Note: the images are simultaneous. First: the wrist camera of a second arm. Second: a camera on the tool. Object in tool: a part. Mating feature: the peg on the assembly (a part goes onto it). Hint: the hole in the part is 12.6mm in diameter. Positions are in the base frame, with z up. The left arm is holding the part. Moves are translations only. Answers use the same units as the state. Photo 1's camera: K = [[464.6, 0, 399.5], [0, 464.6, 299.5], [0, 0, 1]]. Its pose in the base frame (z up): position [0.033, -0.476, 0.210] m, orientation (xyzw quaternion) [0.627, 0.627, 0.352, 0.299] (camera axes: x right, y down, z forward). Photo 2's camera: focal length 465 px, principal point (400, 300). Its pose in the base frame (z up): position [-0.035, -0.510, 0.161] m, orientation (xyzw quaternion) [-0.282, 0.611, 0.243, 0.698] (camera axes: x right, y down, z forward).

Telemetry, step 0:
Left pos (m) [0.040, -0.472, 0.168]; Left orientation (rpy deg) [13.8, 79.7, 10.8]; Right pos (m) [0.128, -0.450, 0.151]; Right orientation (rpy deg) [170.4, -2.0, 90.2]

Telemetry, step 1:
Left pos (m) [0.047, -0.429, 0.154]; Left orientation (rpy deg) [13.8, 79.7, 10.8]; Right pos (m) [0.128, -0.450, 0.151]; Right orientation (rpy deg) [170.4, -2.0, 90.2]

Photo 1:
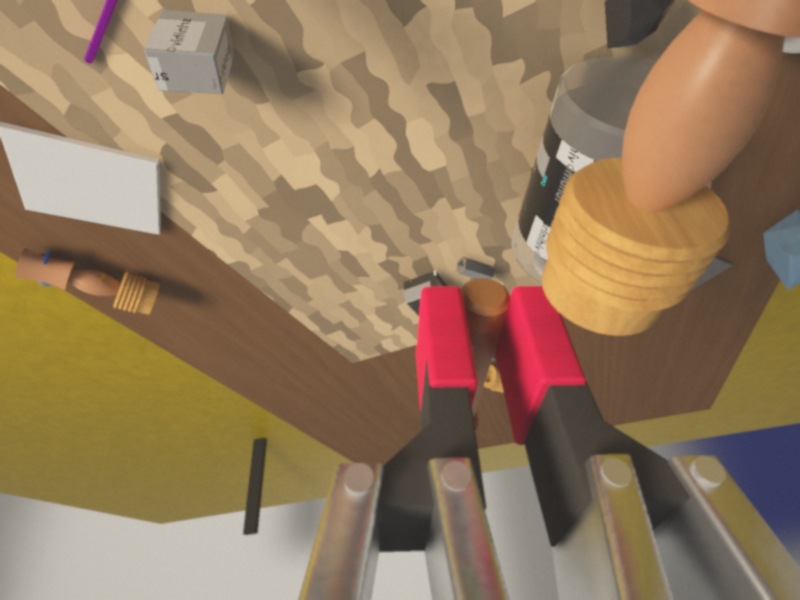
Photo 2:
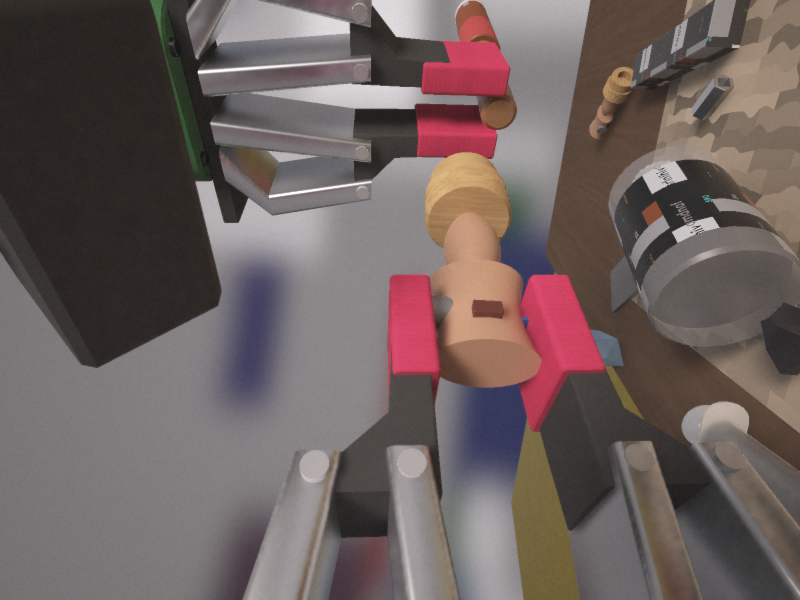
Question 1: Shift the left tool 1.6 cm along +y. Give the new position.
[0.047, -0.413, 0.154]
